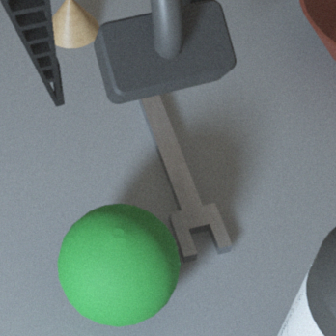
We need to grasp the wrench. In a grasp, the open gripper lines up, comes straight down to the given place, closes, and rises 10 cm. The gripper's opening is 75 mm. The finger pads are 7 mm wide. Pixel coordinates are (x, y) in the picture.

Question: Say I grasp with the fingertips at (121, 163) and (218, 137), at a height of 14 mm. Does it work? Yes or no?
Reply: No
